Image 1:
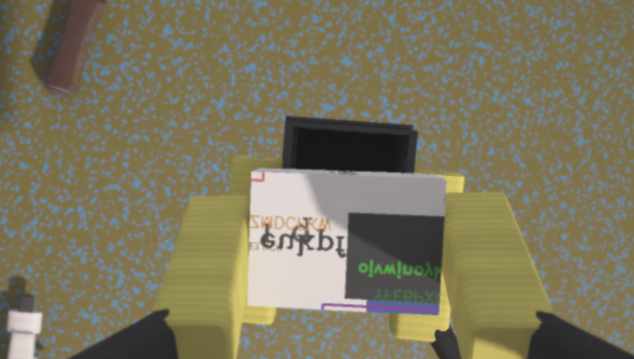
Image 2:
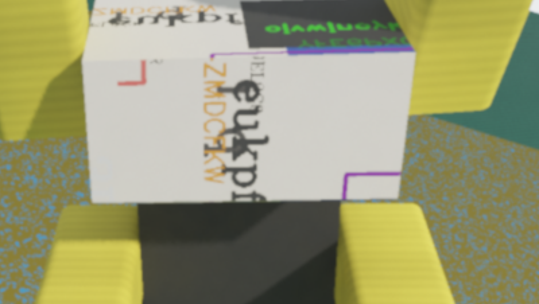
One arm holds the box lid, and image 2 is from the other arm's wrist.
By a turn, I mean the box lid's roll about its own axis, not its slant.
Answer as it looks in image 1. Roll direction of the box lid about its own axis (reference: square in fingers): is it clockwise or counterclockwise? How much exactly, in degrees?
clockwise, 3°
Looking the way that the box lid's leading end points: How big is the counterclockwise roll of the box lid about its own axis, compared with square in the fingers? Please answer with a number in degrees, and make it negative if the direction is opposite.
-3
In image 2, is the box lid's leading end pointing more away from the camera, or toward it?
away
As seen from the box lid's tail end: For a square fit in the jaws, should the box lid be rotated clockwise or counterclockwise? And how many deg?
counterclockwise, 3°
